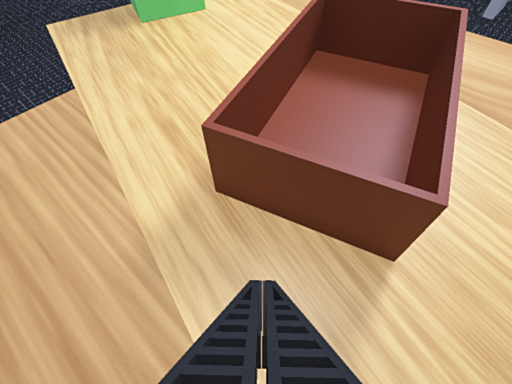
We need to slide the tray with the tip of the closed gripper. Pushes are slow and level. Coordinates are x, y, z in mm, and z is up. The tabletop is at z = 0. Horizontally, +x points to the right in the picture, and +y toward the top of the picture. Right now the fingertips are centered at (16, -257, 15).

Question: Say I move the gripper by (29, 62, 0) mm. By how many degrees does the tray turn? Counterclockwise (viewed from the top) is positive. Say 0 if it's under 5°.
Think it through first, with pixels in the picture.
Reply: The push goes from (262, 292) to (312, 181).
In the picture, it goes mostly up.
The center of mass is at (348, 103). Projected to the push's height, it's at (346, 107).
The push's line passes through the center of mass.
Pushing up, through the center of mass, slides it with almost no turn.
Answer: 0

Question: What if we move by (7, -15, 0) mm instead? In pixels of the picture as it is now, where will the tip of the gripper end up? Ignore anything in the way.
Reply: (280, 329)
